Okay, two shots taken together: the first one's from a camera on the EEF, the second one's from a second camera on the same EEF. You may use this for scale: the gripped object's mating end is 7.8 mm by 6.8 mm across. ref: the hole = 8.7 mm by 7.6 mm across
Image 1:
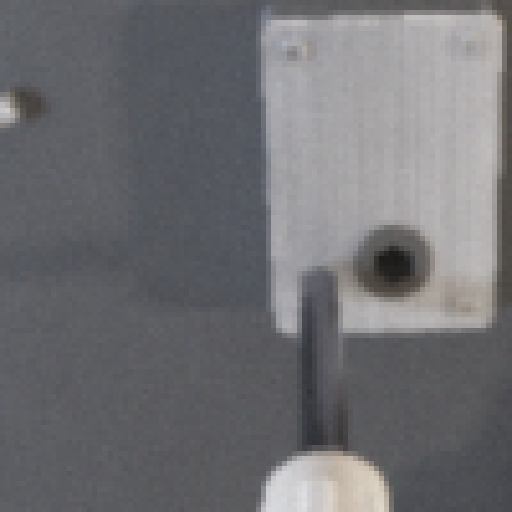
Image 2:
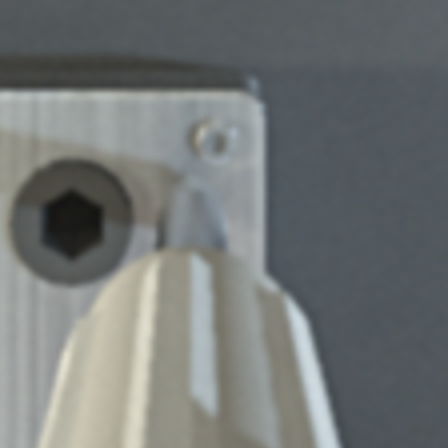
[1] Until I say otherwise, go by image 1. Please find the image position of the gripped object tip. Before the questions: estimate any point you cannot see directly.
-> (318, 282)
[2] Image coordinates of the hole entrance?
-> (393, 265)
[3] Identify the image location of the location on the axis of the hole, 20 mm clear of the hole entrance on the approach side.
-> (400, 313)
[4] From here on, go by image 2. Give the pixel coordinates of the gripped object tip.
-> (191, 207)
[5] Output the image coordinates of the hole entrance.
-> (71, 224)
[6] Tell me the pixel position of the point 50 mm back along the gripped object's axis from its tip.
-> (191, 320)
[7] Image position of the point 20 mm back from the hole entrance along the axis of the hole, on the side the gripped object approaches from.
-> (57, 282)
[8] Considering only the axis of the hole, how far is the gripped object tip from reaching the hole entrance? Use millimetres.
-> 1.3 mm
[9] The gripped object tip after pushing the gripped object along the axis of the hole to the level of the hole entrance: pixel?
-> (191, 204)
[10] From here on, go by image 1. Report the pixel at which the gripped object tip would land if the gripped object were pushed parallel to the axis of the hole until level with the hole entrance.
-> (318, 279)
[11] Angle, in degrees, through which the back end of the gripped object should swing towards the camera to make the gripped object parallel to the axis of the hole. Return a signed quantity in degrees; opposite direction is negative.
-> 5.6
